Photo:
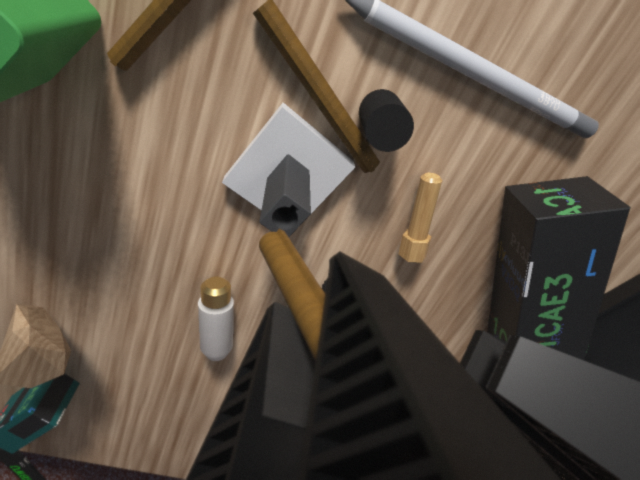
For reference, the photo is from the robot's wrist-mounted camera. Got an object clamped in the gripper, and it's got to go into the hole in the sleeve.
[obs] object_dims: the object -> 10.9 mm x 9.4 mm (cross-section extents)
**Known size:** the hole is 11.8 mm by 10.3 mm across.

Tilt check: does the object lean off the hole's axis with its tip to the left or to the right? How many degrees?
18 degrees left
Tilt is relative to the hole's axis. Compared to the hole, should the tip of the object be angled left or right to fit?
Right.
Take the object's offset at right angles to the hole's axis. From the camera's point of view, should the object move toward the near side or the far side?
Toward the near side.
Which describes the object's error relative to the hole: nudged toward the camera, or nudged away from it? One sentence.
It's nudged away from the camera.
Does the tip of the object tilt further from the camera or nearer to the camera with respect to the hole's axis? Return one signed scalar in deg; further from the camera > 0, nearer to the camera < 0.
5
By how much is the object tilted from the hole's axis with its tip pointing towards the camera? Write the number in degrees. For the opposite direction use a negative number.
-5
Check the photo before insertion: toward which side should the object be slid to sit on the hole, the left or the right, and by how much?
The right, 4.0 mm
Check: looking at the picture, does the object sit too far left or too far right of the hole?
Too far left
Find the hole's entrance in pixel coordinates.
(285, 218)
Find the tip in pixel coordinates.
(271, 243)
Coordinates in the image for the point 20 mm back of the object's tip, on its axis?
(288, 272)
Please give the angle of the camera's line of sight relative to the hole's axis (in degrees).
29
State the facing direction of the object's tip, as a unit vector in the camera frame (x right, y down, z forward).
[-0.35, -0.46, 0.82]
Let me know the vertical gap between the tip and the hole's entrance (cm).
1.79
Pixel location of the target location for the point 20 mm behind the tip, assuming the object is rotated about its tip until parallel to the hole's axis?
(267, 277)
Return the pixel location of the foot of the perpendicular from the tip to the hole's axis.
(283, 242)
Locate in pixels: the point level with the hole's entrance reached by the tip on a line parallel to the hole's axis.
(274, 219)
